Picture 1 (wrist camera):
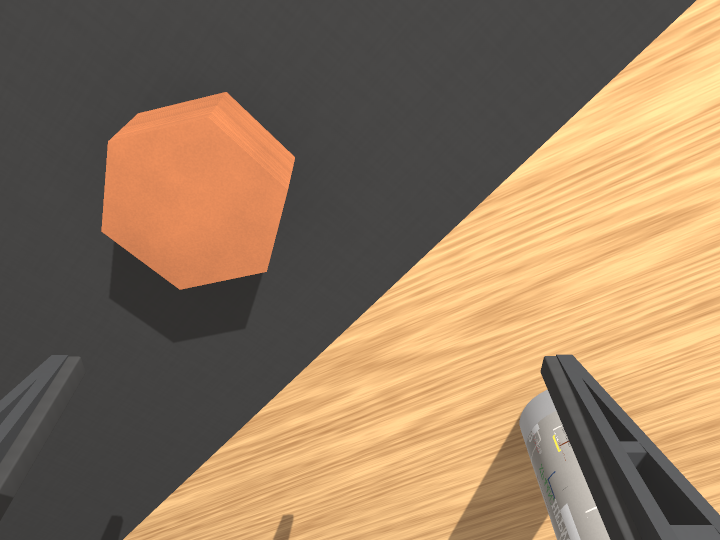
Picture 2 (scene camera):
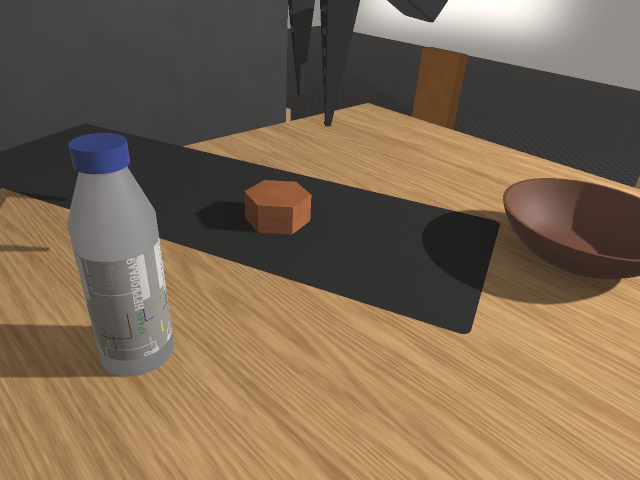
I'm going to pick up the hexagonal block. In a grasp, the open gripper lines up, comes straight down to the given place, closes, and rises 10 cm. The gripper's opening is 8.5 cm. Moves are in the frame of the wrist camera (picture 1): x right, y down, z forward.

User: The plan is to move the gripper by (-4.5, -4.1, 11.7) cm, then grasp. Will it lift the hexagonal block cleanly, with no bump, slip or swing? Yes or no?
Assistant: Yes

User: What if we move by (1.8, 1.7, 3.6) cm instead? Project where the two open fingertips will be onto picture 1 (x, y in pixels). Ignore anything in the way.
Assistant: (227, 410) and (568, 409)

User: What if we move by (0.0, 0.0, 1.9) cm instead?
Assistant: (126, 349) and (514, 349)
